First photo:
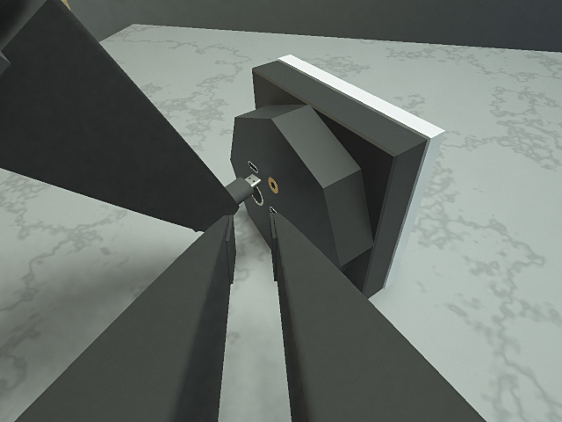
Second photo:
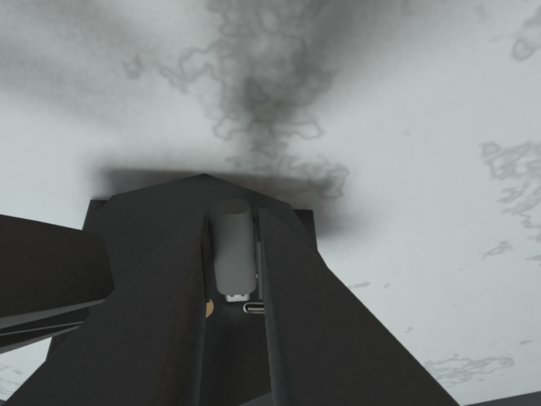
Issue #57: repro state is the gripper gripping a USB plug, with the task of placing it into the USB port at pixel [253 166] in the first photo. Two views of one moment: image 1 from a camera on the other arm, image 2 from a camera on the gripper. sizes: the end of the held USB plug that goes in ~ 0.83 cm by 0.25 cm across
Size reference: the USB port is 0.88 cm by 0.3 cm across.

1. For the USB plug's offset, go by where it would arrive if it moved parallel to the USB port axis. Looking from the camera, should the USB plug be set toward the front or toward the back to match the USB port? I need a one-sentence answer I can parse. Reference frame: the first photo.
It should be set toward the back.
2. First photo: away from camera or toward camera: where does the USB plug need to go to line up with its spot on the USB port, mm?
away from camera, 3.7 mm
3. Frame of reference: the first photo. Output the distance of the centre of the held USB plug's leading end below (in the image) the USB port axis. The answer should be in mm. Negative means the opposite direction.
6.4
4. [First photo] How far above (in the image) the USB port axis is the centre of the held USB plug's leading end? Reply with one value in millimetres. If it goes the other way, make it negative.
-6.4
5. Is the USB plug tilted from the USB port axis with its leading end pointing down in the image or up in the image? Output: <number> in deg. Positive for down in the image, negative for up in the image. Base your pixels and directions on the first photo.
-10
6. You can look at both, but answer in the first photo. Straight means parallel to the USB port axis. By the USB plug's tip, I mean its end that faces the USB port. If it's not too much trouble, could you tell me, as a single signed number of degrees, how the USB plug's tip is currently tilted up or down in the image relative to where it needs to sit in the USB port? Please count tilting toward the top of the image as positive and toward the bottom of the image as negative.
+10°
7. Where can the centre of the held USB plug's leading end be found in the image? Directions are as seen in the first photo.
(257, 178)
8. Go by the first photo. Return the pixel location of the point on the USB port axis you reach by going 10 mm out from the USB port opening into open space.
(237, 173)
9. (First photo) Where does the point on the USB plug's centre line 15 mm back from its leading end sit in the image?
(234, 193)
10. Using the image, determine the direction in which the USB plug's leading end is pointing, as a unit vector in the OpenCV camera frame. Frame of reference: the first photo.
[0.74, -0.57, 0.36]
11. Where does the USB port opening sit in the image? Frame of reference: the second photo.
(257, 308)
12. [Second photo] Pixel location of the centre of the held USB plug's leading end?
(237, 298)
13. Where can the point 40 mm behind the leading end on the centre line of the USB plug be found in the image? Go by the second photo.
(231, 214)
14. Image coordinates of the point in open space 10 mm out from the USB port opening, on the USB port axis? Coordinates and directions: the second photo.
(260, 293)
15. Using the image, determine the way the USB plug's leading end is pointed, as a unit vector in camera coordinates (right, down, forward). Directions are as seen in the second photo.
[0.00, 0.74, 0.67]
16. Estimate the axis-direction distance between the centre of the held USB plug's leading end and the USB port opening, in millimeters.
2.1 mm
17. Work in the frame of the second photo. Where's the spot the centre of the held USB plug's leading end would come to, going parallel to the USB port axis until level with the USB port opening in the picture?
(237, 301)
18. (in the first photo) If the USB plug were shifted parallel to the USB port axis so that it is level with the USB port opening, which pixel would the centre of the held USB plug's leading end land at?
(260, 176)
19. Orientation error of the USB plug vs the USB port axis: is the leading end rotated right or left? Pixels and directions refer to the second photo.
Right
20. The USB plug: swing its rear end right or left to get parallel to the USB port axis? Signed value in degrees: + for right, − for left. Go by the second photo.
7
